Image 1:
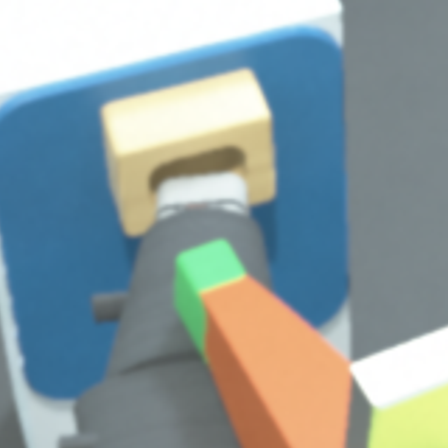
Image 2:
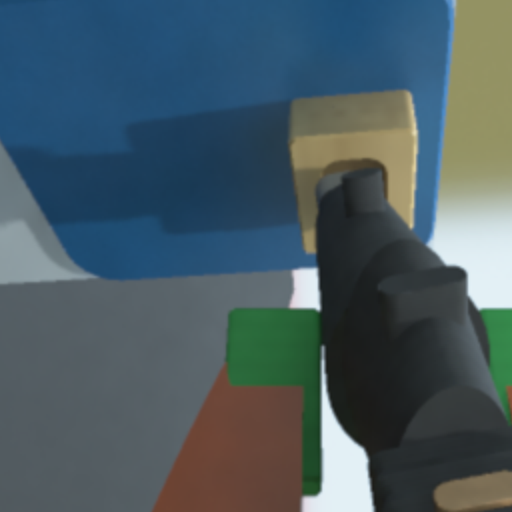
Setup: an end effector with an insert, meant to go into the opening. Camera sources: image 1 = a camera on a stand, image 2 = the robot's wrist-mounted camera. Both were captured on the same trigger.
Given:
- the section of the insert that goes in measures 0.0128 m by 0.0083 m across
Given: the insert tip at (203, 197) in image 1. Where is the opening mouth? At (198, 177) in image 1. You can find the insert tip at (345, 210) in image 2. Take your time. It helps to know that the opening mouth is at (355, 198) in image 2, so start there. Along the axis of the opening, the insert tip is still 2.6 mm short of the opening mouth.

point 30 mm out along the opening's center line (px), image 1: (255, 335)
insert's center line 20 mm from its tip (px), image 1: (199, 293)
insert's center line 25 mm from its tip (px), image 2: (378, 299)
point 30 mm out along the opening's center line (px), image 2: (363, 356)
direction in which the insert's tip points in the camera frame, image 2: [-0.12, -0.63, 0.77]
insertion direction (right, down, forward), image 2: [0.00, -0.82, 0.57]
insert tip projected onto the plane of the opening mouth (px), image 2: (344, 199)
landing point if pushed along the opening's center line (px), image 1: (198, 184)

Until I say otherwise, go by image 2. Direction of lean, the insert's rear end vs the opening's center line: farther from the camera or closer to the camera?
closer

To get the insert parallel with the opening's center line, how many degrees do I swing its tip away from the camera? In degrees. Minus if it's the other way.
-16

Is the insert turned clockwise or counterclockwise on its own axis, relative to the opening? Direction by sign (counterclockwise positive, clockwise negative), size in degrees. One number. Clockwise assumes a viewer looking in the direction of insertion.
+2

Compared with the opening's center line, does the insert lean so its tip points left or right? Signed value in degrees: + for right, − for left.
-8

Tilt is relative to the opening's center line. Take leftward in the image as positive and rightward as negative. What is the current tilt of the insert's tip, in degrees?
8°

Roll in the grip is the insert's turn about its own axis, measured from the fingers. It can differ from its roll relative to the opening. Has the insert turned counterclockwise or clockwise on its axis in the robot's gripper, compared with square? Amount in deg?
9° counterclockwise
